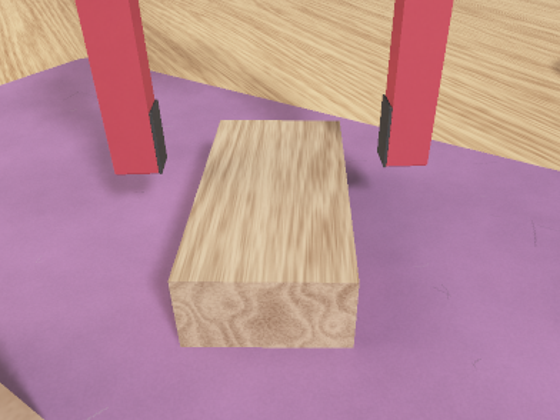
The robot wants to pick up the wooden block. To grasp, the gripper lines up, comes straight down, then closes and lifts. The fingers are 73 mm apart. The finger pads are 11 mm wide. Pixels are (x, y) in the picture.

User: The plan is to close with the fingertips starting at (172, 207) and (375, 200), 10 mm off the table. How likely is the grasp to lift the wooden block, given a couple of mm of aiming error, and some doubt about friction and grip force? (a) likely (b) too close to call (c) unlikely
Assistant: a
